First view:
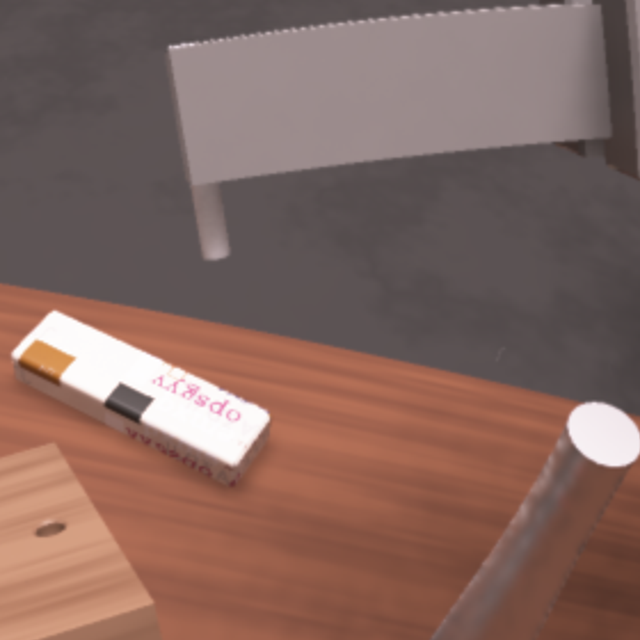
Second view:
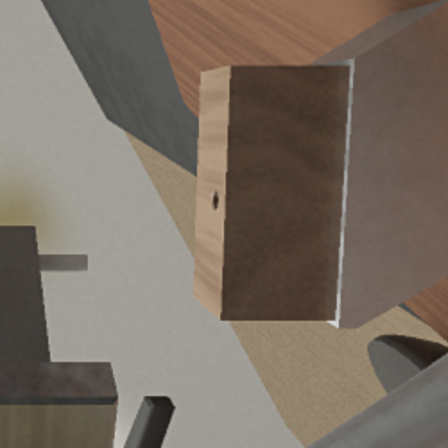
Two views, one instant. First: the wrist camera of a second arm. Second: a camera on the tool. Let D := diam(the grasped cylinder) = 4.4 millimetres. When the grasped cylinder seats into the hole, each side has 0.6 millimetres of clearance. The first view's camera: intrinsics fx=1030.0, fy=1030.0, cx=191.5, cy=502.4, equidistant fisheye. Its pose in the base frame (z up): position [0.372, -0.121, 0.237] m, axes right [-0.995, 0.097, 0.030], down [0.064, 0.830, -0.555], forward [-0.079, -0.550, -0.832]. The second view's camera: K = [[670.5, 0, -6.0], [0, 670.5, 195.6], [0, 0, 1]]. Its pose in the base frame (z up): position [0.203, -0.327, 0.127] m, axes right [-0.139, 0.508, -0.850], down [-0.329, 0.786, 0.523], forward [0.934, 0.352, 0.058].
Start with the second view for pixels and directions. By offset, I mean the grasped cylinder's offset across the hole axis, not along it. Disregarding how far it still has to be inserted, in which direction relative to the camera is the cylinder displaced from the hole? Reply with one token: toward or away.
toward
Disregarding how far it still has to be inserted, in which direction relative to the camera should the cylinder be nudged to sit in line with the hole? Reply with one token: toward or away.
away
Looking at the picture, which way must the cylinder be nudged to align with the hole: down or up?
Up
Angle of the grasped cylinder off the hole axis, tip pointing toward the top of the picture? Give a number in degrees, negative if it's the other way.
0.0
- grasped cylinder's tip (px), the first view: (216, 256)
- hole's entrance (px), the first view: (49, 527)
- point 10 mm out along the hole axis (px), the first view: (37, 477)
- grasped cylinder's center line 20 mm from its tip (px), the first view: (196, 132)
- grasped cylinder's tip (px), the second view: (86, 263)
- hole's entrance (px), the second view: (214, 199)
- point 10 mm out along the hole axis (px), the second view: (181, 199)
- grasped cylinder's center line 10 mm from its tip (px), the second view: (47, 263)
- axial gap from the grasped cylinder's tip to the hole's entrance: 43 mm
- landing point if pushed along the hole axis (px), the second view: (257, 263)
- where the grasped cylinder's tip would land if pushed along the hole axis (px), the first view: (254, 498)
